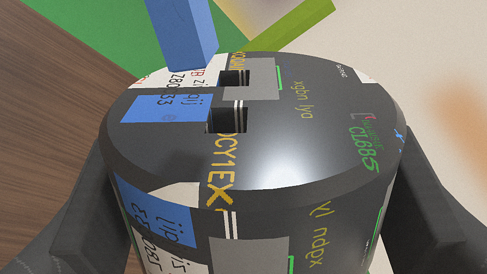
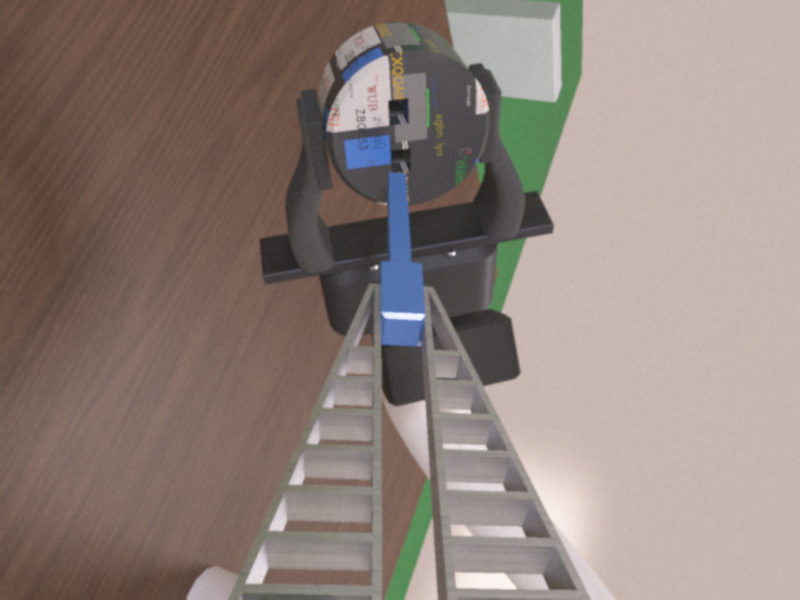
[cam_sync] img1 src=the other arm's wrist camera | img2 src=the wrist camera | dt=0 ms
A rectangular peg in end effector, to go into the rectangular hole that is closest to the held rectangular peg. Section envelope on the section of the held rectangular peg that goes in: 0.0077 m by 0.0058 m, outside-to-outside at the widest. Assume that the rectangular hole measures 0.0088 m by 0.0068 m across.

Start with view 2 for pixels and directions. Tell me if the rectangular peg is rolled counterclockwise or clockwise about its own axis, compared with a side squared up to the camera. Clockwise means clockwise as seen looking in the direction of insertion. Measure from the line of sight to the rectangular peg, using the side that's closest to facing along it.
Clockwise

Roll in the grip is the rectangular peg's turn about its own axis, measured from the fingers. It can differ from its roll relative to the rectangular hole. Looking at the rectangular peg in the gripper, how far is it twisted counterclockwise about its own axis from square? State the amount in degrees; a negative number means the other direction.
0

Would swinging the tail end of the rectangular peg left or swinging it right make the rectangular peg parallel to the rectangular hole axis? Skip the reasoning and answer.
Right

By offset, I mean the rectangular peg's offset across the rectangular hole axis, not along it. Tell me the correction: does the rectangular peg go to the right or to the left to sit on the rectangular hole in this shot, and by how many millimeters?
To the right, 4 millimeters

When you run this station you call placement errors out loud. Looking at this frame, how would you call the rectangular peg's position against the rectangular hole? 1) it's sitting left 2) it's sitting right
1

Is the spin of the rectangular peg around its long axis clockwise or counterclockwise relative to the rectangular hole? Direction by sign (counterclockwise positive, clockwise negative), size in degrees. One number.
-8

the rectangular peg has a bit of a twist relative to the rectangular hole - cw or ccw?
cw

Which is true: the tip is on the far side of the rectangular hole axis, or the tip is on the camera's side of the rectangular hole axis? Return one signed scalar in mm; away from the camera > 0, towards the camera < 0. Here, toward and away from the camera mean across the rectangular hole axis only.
+1

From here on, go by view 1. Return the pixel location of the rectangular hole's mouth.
(227, 119)

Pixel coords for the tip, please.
(196, 61)

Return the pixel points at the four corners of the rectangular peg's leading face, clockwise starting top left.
(188, 55), (216, 51), (205, 68), (174, 72)

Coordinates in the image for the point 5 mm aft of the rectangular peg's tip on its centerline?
(186, 28)

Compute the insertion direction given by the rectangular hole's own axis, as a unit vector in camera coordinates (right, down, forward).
[0.04, 0.84, 0.54]

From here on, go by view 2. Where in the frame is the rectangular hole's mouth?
(401, 160)

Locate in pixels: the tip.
(396, 182)

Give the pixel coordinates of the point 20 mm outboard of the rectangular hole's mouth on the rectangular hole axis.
(412, 189)

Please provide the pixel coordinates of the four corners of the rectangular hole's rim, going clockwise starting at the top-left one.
(390, 150), (410, 147), (411, 170), (392, 173)

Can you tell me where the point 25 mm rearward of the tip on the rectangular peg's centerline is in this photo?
(397, 223)

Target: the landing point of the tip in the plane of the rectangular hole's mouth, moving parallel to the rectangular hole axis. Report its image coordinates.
(390, 166)

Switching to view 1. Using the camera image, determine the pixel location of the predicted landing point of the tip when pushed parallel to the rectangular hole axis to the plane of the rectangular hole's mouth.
(204, 124)

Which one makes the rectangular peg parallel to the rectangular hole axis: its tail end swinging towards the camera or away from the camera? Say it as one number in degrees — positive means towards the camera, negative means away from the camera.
+2
